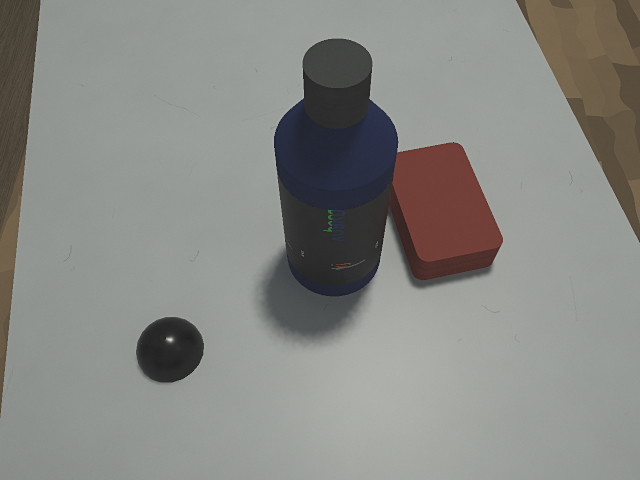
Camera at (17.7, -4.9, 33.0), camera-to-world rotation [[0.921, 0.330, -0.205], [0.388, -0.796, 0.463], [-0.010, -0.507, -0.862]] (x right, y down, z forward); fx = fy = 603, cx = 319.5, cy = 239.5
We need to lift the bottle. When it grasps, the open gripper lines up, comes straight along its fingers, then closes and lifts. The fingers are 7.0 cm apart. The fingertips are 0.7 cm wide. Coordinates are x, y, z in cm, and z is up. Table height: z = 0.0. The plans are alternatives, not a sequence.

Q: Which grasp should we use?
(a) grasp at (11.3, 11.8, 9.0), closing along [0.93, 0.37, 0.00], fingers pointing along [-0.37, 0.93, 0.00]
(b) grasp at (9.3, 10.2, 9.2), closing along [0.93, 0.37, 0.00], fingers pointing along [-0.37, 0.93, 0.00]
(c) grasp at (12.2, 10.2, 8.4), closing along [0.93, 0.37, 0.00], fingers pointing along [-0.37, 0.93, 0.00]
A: (a)

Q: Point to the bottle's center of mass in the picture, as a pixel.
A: (334, 194)
